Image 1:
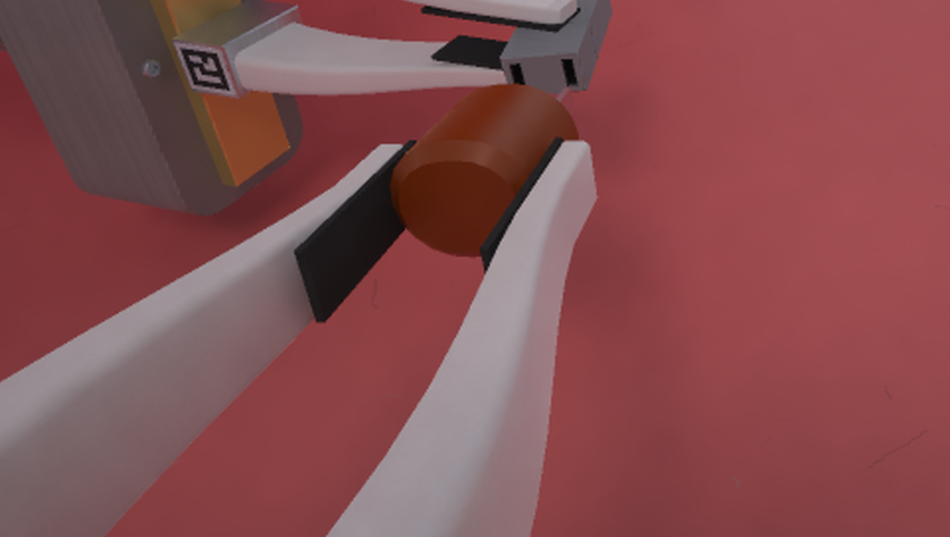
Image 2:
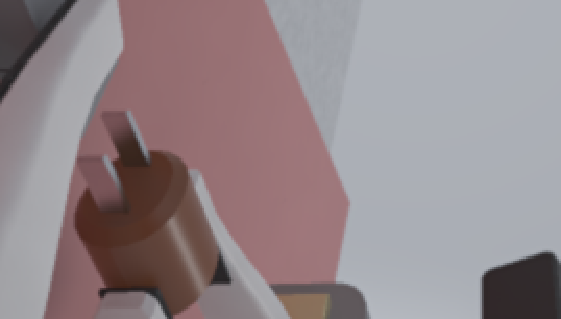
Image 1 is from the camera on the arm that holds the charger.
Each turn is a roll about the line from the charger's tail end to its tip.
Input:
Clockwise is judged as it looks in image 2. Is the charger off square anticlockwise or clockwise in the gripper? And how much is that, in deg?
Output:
Clockwise, 3°
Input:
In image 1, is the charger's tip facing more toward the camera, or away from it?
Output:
Away
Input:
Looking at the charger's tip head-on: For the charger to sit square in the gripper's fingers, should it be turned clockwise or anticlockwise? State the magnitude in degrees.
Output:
Anticlockwise, 3°
